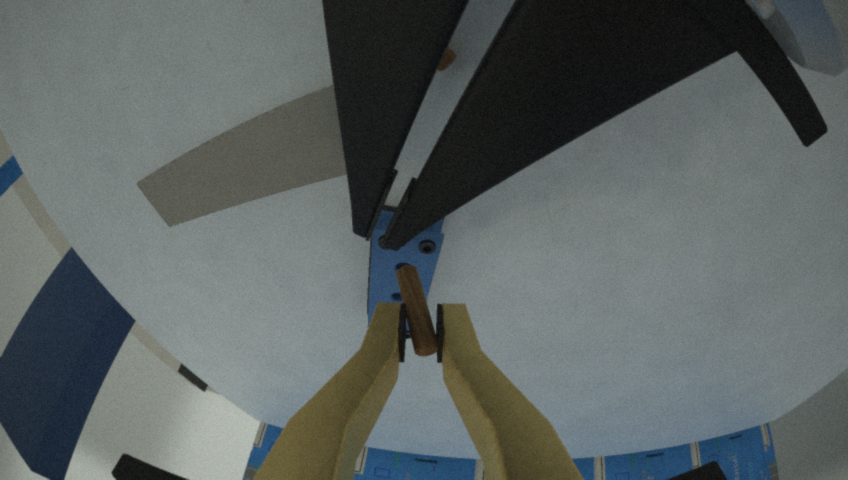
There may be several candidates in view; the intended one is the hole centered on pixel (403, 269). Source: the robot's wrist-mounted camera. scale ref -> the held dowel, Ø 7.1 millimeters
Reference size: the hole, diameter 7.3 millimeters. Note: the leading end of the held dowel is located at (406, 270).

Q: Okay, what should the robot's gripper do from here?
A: Tilt the held dowel's tail end 13 degrees left, pivoting on its tip. Shift the held dowel 0.001 m left and 0.022 m farther from the camera. Then slide it straight in.
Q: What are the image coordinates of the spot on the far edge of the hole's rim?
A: (403, 274)
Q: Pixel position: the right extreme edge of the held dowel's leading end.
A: (415, 269)
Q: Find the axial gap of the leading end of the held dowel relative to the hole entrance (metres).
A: 0.019
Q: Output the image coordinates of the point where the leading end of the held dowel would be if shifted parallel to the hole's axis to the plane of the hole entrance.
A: (408, 230)
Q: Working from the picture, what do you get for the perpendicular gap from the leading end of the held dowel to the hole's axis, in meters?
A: 0.022
